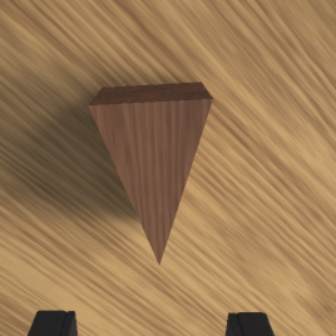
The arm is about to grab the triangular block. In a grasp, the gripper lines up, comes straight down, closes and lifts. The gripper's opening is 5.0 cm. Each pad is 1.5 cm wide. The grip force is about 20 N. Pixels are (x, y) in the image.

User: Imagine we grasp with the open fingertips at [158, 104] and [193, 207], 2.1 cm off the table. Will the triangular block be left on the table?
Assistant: Yes.
